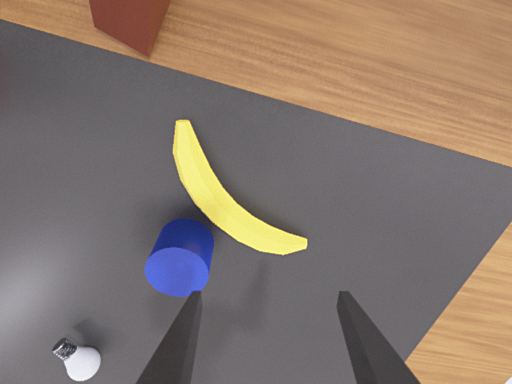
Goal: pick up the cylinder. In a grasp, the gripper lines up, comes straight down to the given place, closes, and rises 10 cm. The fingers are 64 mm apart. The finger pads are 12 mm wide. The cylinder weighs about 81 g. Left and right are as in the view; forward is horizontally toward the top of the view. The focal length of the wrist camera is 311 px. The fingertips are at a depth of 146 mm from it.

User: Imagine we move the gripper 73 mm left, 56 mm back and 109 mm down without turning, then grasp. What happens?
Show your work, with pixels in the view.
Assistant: Open fingertips: (139, 251) and (214, 251)
Their height above the table: 24 mm
Way in: clear.
The fingers overlap it by 19 mm from their tips.
Width at the pads: 50 mm
Once gripped, the pads press on it head-on.
Weight: about 81 g
Center of mass: (182, 256), 7 mm horizontally from the middle of where it's gripped
The pads can hold that.
Answer: It's held firmly, and lifts cleanly.

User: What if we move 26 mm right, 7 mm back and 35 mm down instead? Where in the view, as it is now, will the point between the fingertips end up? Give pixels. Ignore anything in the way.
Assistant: (311, 261)

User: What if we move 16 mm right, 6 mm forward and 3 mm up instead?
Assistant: (305, 293)
